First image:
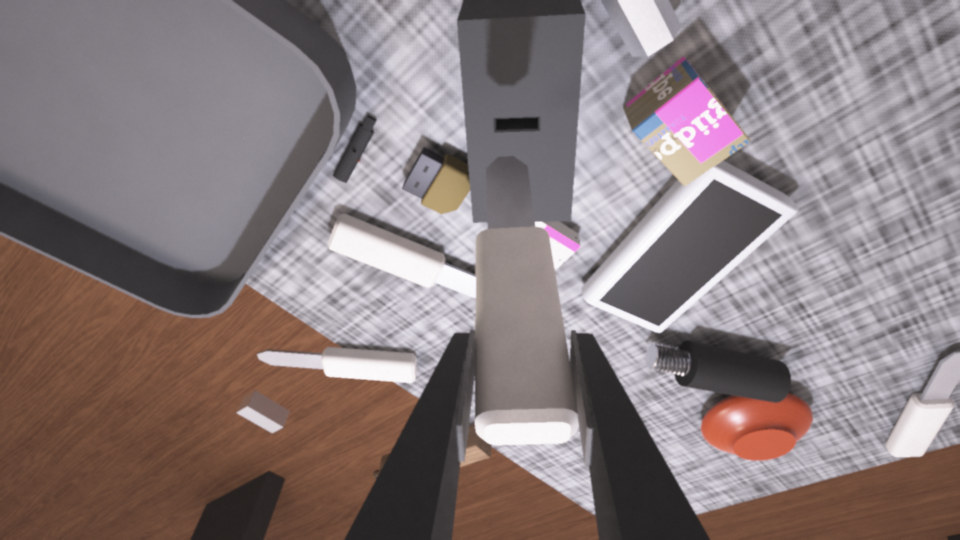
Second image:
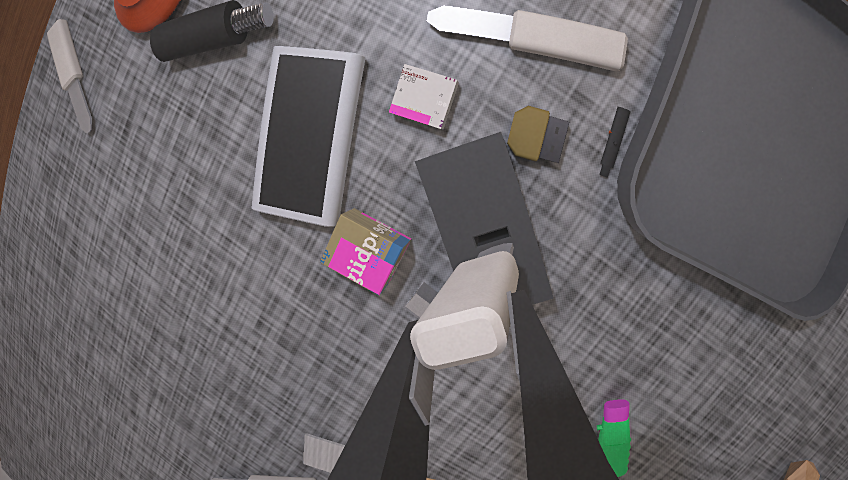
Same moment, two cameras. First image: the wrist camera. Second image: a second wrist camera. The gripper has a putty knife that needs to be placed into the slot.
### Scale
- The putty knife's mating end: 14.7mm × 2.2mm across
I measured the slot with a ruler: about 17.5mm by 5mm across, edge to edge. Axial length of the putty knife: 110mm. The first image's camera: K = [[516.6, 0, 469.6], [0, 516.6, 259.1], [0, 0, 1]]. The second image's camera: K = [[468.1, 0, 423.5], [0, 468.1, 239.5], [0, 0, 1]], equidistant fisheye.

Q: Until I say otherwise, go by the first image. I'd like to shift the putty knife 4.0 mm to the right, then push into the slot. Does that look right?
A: No. Tilt the putty knife's tail end 3.3 degrees to the left and 2.7 degrees nearer to the camera, pivoting on its tip. Then make that move, and guide it straight in.

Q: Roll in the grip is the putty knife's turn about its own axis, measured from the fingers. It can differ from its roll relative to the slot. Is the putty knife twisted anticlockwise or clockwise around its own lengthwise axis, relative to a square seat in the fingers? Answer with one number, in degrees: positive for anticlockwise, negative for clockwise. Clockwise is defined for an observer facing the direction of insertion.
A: -0.1

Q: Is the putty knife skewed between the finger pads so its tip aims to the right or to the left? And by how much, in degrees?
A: Left, 3.2 degrees

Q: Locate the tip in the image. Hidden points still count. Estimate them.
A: [505, 157]

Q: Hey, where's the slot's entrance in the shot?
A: [516, 124]

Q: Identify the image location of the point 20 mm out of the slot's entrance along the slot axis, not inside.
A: [516, 147]

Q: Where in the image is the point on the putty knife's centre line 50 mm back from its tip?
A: [512, 247]

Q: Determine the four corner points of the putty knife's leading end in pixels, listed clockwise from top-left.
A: [498, 156], [513, 155], [513, 158], [498, 159]

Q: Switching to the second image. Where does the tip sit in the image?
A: [498, 246]

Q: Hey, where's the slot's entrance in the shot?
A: [491, 237]

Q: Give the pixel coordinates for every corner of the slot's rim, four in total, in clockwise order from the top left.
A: [473, 237], [506, 227], [509, 236], [476, 247]

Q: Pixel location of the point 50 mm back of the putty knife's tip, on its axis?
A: [486, 274]

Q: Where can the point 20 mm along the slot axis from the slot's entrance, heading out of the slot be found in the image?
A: [490, 246]

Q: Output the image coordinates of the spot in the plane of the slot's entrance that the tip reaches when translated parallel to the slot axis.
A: [499, 234]

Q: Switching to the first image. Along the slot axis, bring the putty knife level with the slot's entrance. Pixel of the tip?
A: [506, 125]
